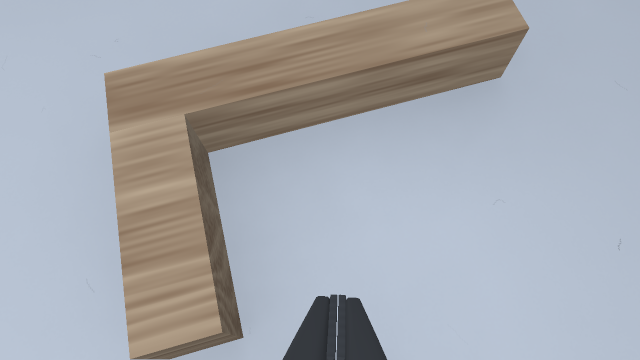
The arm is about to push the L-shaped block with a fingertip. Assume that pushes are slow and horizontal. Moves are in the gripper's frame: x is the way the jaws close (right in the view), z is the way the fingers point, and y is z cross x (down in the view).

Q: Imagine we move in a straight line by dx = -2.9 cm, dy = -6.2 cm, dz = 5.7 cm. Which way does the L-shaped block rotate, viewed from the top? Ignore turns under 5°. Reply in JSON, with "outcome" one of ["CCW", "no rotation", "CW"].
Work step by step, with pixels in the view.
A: The push goes from [337, 326] to [248, 17].
In the view, it goes mostly up.
The center of mass is at [277, 122]. Projected to the push's height, it's at [275, 111].
The push's line passes through the center of mass.
Pushing up, through the center of mass, slides it with almost no turn.
Answer: {"outcome": "no rotation"}

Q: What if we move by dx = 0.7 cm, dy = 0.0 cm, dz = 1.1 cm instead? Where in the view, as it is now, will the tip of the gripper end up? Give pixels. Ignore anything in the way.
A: [368, 296]
